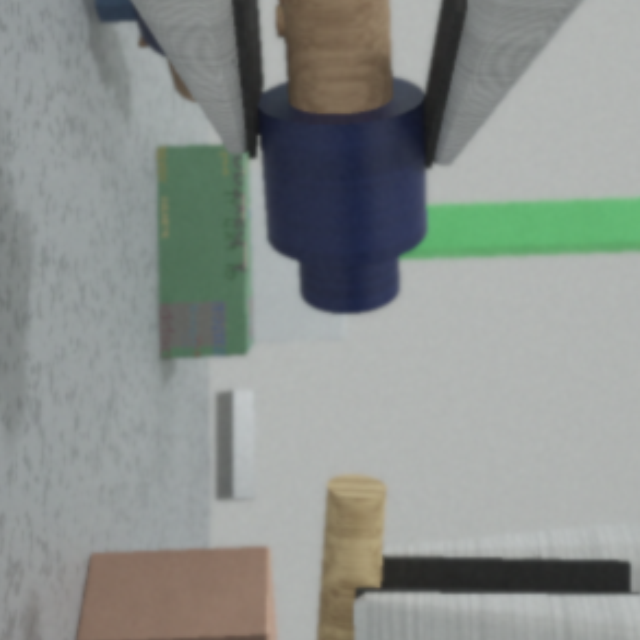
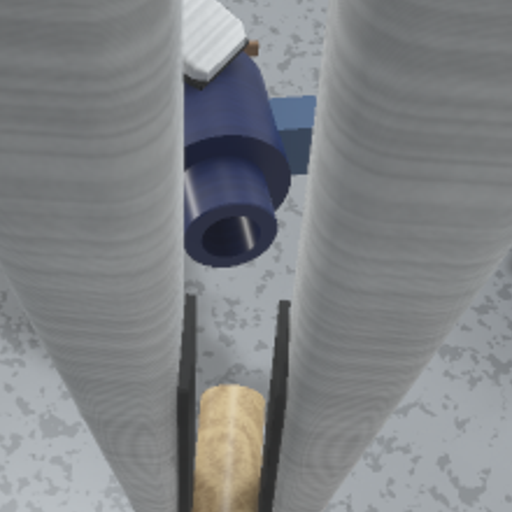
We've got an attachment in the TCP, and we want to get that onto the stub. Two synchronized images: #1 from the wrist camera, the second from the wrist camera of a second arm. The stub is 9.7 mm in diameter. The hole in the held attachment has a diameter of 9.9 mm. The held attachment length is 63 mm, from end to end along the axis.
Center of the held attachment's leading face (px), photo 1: (350, 291)
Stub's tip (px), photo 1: (357, 485)
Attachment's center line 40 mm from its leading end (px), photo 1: (338, 45)
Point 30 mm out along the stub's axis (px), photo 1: (369, 301)
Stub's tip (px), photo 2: (232, 400)
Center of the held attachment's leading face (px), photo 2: (231, 237)
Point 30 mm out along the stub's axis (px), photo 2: (244, 236)
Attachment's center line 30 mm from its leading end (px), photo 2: (197, 107)
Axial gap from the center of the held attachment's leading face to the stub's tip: 31.8 mm
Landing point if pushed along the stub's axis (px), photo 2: (218, 409)
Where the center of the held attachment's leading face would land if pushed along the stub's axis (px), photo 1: (336, 489)

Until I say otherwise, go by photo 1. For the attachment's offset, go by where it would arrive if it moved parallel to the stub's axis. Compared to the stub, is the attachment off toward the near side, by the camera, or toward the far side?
Toward the near side, 2.0 mm.

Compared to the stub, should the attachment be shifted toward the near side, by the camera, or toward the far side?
Toward the far side, 2.0 mm.

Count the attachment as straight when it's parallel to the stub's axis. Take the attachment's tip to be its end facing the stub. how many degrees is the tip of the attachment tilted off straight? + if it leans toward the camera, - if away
-15°

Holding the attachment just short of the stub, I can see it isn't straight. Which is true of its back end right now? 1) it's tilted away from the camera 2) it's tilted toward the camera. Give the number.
2

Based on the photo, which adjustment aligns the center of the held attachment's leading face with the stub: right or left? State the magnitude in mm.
Right, 3.2 mm

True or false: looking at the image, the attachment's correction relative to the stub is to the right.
True

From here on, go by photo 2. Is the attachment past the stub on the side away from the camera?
Yes

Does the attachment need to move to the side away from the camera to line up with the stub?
No
